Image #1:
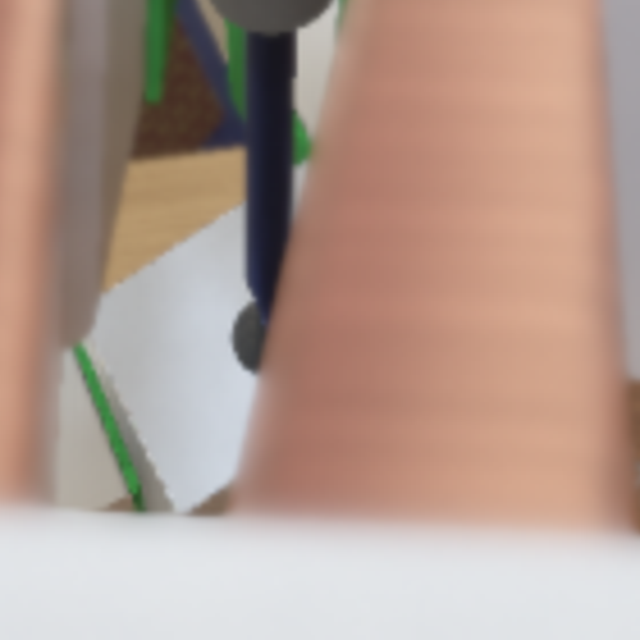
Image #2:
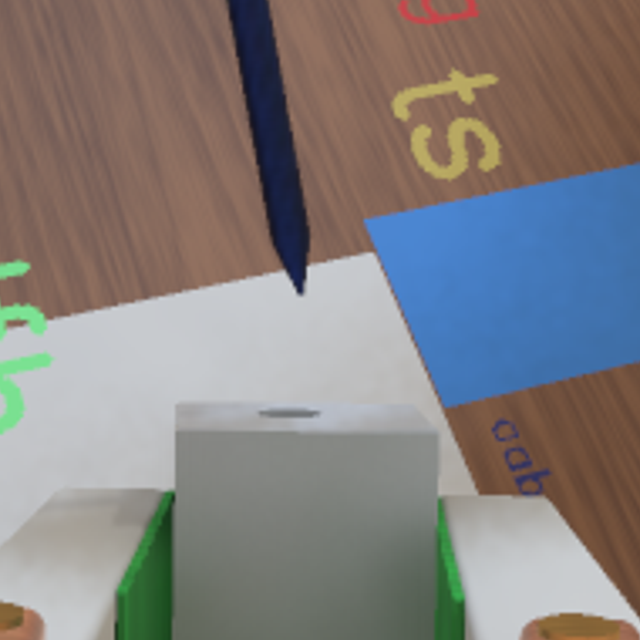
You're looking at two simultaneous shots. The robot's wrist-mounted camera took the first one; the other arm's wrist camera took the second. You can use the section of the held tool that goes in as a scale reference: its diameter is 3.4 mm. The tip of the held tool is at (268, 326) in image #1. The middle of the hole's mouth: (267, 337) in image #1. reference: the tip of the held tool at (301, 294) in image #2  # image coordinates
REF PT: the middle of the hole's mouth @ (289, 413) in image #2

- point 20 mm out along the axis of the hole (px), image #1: (265, 241)
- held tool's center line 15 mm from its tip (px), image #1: (269, 171)
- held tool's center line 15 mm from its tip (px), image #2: (270, 126)
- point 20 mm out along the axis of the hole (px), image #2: (292, 171)
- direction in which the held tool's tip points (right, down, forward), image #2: [0.17, 0.95, 0.27]
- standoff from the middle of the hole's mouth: 9.7 mm
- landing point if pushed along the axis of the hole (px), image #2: (299, 410)
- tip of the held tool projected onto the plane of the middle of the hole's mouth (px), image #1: (269, 370)
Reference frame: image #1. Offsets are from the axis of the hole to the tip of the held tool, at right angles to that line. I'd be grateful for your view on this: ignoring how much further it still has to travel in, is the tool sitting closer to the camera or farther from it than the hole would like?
closer
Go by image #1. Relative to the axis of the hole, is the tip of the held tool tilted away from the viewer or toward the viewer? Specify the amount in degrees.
21° toward
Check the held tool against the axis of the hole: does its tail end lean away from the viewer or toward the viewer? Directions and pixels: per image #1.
away
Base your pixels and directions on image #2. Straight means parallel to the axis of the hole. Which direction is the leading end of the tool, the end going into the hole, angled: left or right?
right
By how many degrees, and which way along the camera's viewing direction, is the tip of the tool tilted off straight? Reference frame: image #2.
18° away from the camera
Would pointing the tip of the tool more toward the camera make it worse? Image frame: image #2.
No
